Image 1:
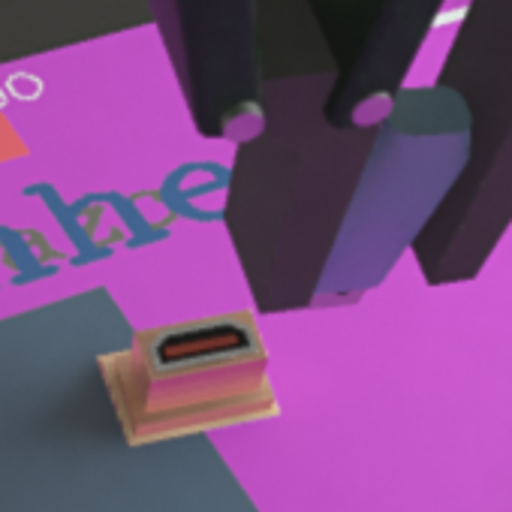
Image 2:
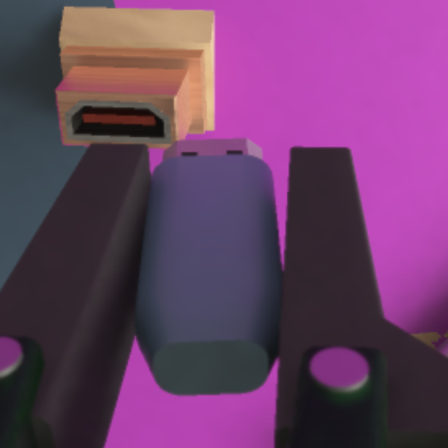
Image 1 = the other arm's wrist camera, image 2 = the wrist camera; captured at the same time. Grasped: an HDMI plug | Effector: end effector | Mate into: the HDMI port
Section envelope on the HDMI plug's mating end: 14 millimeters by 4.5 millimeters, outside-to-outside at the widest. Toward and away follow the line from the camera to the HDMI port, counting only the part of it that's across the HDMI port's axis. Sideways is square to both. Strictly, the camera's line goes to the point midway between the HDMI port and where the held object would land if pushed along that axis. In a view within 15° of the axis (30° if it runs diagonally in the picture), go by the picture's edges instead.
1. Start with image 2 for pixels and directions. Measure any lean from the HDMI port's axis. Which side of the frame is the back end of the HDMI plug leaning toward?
Right

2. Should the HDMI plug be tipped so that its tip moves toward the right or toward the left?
Its tip should move toward the right.

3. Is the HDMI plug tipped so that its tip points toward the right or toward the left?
Its tip points toward the left.

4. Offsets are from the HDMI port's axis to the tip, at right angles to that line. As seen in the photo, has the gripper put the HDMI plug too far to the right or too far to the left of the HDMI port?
It has put it too far to the right.

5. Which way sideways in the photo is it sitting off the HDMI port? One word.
right
